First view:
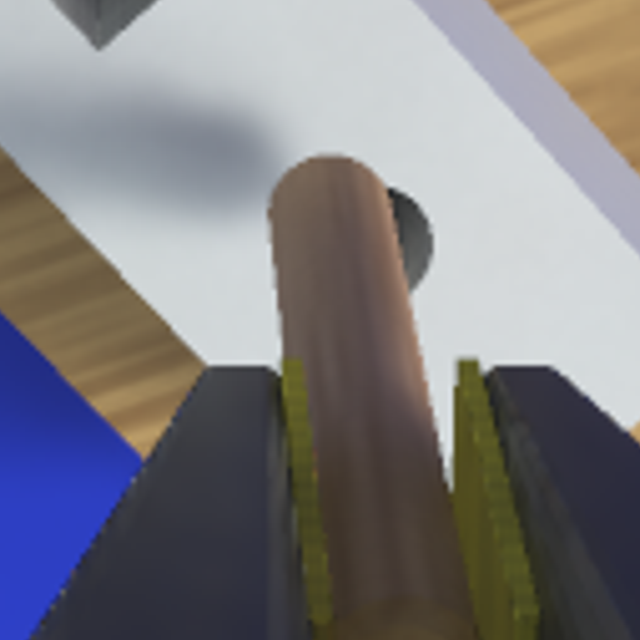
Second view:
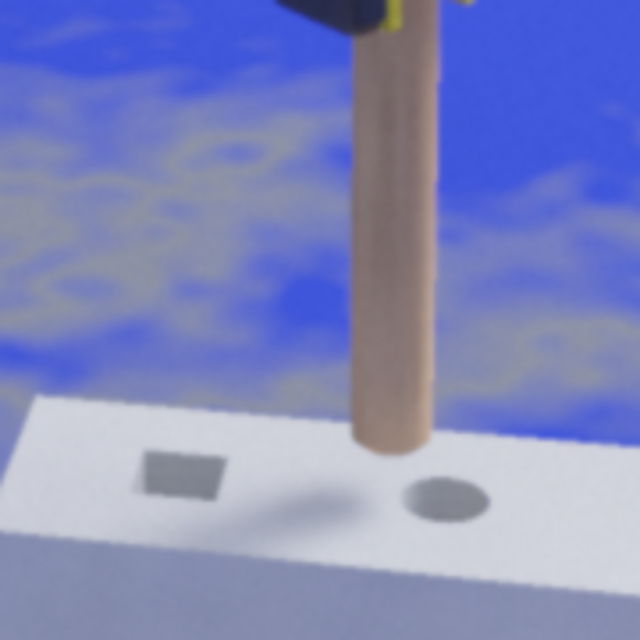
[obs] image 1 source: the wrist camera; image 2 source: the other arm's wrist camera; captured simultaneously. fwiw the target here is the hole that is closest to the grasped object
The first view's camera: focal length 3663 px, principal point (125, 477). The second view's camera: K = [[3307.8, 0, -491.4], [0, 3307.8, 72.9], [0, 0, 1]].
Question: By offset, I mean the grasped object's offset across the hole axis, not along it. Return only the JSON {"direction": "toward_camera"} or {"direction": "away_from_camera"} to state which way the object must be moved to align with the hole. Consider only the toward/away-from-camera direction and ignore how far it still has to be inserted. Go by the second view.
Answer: {"direction": "toward_camera"}
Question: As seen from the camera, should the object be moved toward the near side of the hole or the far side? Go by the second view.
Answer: near
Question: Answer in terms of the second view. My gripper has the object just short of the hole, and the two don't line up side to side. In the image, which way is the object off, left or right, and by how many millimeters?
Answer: Left, 3 mm
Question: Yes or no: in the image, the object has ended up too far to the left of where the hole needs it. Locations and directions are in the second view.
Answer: Yes
